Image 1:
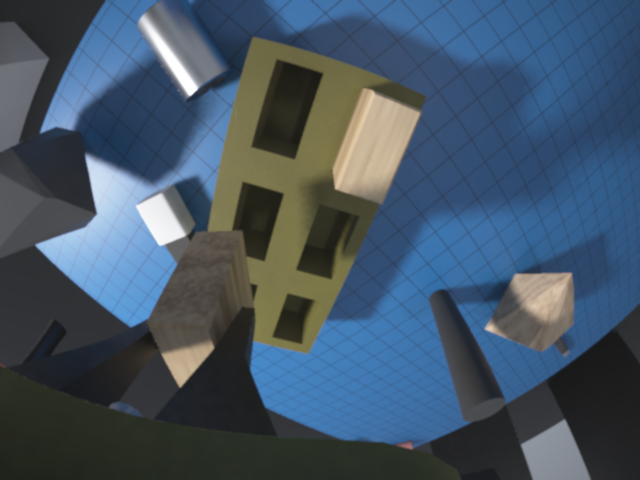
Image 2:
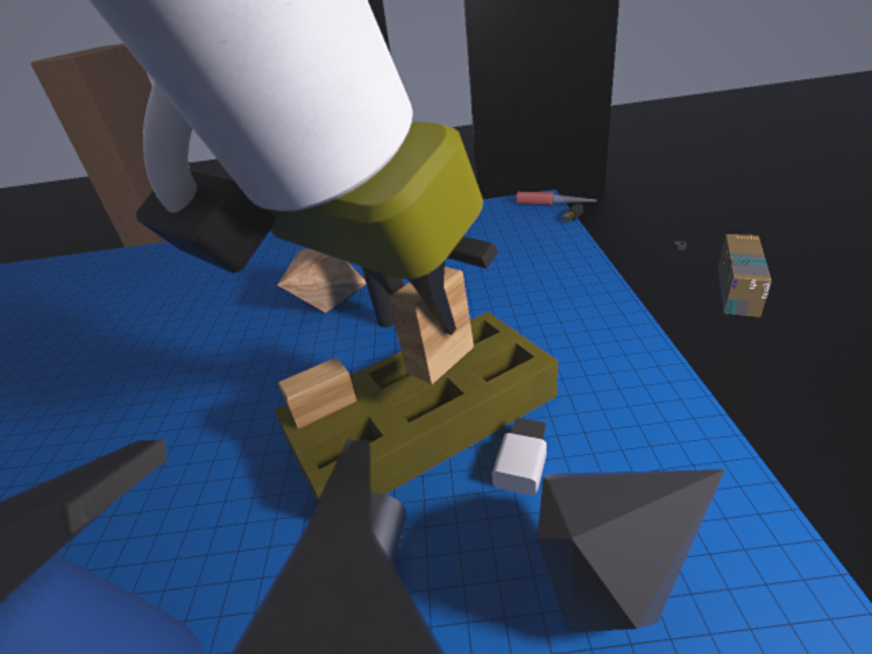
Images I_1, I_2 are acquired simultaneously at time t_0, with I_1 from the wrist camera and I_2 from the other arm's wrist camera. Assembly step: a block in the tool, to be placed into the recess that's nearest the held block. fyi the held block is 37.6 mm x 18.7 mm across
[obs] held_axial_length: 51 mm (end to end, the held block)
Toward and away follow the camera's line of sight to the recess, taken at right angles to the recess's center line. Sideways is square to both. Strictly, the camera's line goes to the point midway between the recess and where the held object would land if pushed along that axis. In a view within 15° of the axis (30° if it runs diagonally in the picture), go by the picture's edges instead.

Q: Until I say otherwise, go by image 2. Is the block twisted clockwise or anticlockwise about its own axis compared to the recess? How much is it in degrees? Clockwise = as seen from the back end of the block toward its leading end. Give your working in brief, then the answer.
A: Across its leading end, its midline runs from (420, 379) to (460, 344)
Matched to the recess, that would run from (414, 375) to (466, 348)
So it's rolled about 18° anticlockwise
=> Anticlockwise, 18°
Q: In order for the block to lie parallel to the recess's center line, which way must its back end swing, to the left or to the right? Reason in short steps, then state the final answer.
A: Leading end at (441, 361)
30 mm back along its center line: (432, 317)
If it were straight, that would be at (435, 317)
The difference has a component of 2.4 px to the left
At about 1.87 px/mm, that's 2.4 / 1.87 = 1.3 mm
Its back end leans asin(1.3 / 30) = 2° that way, so its leading end points to the right
=> Right
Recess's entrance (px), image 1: (253, 224)
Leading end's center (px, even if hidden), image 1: (226, 270)
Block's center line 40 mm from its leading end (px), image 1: (203, 343)
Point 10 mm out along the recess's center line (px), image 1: (249, 234)
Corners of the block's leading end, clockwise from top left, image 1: (199, 232), (240, 231), (252, 302), (216, 302)
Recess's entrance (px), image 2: (428, 398)
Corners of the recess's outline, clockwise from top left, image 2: (393, 403), (447, 376), (464, 393), (408, 422)
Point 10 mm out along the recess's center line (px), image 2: (426, 386)
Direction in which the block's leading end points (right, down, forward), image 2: [0.16, 0.82, 0.54]
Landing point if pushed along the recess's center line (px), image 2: (446, 396)
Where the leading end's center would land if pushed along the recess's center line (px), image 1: (240, 237)
